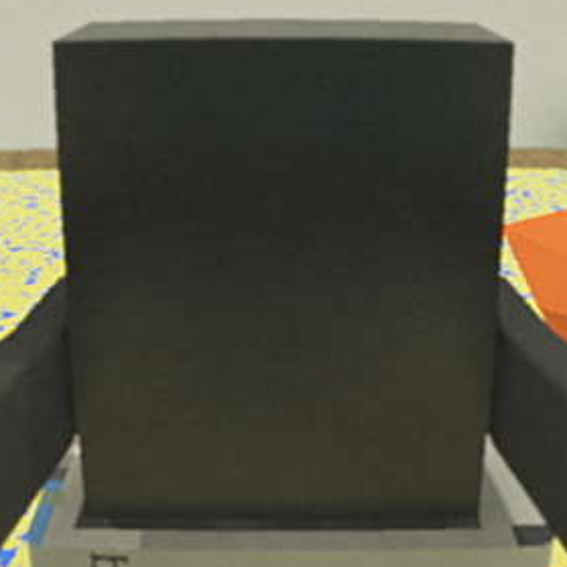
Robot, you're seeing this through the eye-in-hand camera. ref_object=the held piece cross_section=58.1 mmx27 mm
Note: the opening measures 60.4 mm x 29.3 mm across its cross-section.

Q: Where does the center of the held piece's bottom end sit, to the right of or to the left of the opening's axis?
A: Right

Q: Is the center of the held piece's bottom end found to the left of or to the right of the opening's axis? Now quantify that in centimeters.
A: 0.06 cm right

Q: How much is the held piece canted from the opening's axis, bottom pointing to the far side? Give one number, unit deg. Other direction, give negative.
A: 0

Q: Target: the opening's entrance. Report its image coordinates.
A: (278, 481)

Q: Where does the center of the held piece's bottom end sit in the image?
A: (282, 475)

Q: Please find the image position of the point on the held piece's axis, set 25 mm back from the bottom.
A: (282, 327)

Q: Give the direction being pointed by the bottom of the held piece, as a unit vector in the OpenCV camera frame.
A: [0.00, 0.93, 0.37]

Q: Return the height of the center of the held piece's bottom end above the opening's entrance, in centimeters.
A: 0.11

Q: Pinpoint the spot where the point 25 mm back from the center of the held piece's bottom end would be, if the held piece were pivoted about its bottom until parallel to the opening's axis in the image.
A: (282, 327)

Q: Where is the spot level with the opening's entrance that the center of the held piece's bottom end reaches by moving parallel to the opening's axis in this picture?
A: (282, 481)
